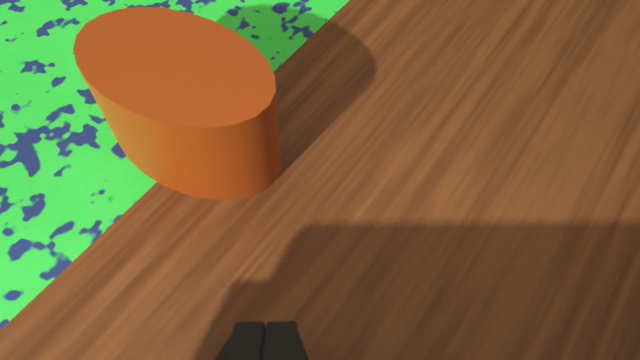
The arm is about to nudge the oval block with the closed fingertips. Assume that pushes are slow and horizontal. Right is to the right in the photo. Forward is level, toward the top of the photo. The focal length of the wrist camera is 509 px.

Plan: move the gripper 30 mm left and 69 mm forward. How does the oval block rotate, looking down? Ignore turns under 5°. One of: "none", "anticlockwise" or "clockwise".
none

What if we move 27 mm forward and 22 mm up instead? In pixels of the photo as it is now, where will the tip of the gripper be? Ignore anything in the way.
(266, 199)
